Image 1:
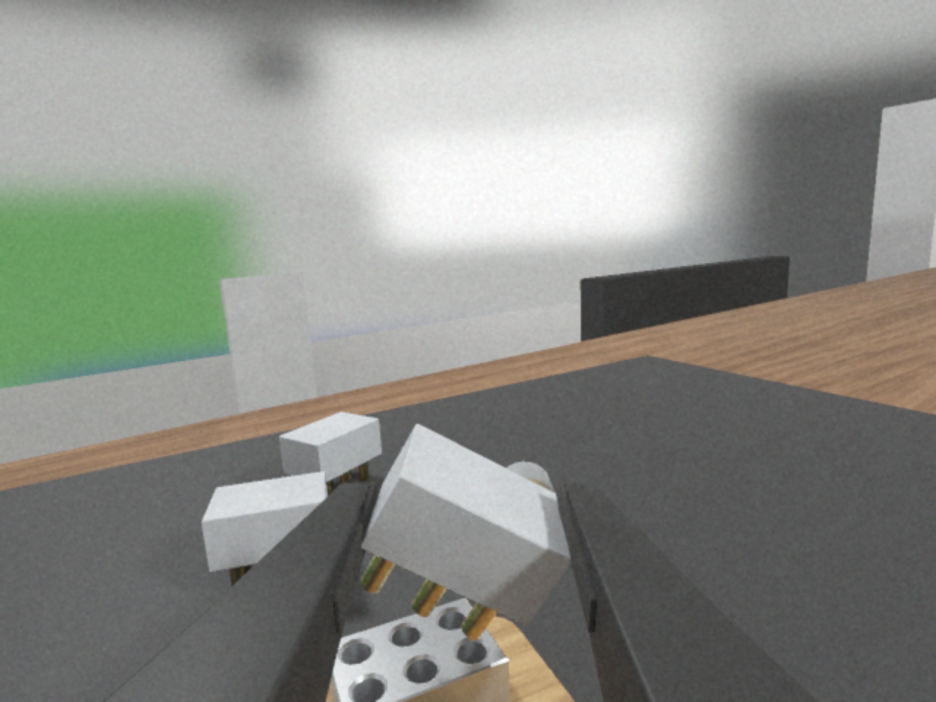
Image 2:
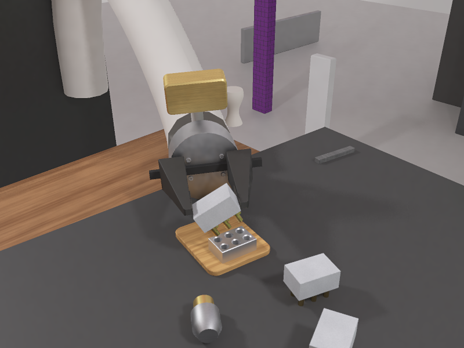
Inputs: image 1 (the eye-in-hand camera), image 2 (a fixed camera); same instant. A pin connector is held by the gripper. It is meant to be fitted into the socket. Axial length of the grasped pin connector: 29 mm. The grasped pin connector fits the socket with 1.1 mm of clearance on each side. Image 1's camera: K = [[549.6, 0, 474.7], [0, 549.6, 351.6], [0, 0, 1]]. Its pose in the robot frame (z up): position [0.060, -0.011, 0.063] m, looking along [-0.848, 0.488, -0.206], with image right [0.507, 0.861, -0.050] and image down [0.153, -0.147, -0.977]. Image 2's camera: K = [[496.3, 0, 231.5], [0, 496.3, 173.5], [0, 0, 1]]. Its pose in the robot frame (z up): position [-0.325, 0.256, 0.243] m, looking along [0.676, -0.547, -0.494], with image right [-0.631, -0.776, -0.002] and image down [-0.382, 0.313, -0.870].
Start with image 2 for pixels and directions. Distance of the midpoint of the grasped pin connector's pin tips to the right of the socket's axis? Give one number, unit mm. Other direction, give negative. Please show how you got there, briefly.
Lower end at (228, 223), socket at (232, 238)
Gap along the axis ≈ 16.1 mm
Pushed straight in, it lands at (228, 238)
Its miss has a component of 4.0 px to the left
Scale that way ≈ 1.11 px/mm
Offset = 4.0 / 1.11 = 3.6 mm
Final answer: -3.6

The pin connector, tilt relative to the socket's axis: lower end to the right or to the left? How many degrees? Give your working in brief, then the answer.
Lower end at (228, 223)
20 mm back along its center line: (216, 208)
If it were straight, that would be at (228, 205)
The difference has a component of 12.1 px to the left
At about 1.15 px/mm, that's 12.1 / 1.15 = 10.5 mm
Its rear end leans asin(10.5 / 20) = 32° that way, so its lower end points to the right
Final answer: Right, 32°

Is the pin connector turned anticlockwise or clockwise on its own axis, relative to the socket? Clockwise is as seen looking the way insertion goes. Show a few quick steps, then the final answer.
Across its lower end, its midline runs from (215, 231) to (241, 216)
Matched to the socket, that would run from (217, 234) to (239, 213)
So it's rolled about 24° clockwise
Final answer: Clockwise

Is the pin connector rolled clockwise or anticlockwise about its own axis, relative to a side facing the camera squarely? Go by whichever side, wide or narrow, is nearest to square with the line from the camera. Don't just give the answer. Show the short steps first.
Across its lower end, its midline runs from (215, 231) to (241, 216)
Square to the camera, that would run from (216, 233) to (240, 214)
So it's rolled about 13° clockwise
Final answer: Clockwise

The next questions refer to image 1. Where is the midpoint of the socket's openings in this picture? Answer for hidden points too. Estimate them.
(413, 650)

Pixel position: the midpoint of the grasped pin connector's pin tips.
(424, 588)

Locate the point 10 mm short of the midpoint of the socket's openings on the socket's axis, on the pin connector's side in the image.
(410, 612)

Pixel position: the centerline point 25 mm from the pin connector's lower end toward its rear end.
(478, 501)

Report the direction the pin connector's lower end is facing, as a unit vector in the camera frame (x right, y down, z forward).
[-0.48, 0.84, 0.24]

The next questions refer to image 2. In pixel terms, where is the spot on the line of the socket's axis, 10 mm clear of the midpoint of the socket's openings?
(232, 229)

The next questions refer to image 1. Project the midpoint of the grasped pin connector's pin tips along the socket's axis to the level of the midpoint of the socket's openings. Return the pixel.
(429, 651)
